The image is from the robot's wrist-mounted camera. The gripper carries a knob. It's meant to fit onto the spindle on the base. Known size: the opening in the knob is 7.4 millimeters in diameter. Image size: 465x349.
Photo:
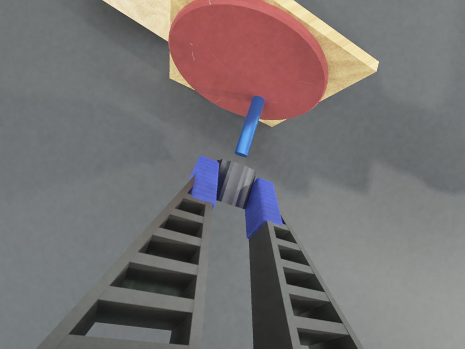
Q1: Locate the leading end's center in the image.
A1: (237, 166)
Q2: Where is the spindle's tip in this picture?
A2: (240, 154)
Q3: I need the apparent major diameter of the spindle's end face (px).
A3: 13 px
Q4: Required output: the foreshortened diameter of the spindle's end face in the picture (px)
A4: 3 px
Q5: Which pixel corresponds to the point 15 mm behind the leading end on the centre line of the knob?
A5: (227, 196)
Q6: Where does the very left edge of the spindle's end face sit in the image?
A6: (234, 152)
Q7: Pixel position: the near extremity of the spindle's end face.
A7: (241, 153)
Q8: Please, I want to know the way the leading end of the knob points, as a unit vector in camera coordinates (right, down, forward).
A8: [0.31, -0.94, 0.13]
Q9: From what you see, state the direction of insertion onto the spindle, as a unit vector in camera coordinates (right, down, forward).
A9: [0.31, -0.94, 0.13]
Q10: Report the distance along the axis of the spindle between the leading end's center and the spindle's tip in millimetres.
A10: 8.0 mm
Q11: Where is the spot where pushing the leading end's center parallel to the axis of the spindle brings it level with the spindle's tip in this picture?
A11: (241, 151)
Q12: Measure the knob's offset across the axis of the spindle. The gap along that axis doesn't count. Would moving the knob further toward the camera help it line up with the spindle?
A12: No
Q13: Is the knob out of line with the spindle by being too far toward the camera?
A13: Yes
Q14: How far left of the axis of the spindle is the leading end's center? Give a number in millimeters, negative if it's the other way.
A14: 0.0
